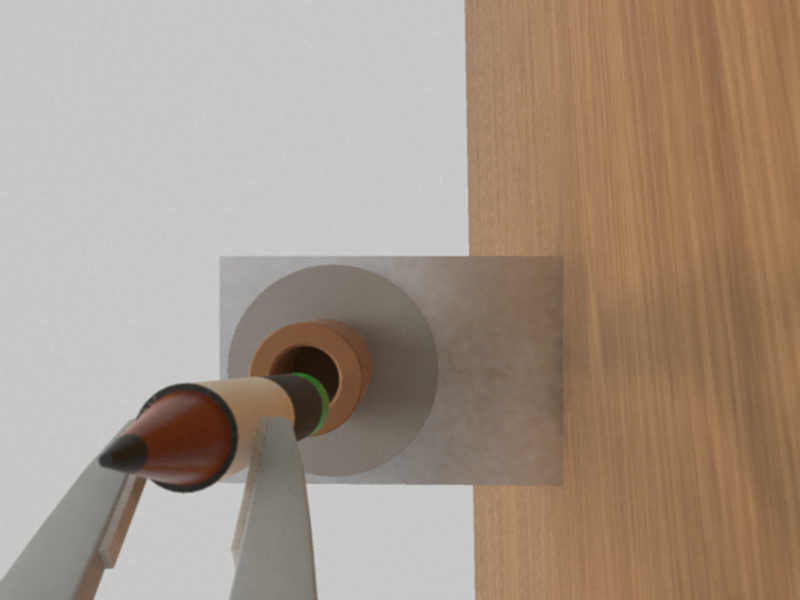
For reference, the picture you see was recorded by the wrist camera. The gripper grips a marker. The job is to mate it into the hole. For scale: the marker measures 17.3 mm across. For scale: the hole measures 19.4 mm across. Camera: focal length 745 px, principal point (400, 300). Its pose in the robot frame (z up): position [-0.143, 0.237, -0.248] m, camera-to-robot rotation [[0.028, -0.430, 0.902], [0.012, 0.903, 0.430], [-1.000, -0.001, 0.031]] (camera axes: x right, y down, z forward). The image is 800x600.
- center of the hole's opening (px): (305, 380)
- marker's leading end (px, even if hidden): (298, 405)
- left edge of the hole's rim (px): (271, 379)
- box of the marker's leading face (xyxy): [270, 377, 325, 433]
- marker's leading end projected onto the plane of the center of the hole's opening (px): (304, 399)
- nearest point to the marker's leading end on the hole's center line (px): (298, 384)

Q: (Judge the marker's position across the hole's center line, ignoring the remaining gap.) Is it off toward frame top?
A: No

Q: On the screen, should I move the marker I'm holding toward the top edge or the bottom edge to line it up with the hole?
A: top

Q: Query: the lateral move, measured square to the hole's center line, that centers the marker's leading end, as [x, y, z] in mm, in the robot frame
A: [2.4, -5.1, -0.2]

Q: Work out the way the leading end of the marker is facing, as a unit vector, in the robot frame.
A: [0.86, 0.50, -0.05]

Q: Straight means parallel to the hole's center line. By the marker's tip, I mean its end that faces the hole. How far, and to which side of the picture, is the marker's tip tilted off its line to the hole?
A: 3° to the right

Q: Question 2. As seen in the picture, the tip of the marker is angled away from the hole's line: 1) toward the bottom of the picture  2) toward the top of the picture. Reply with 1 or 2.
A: 1
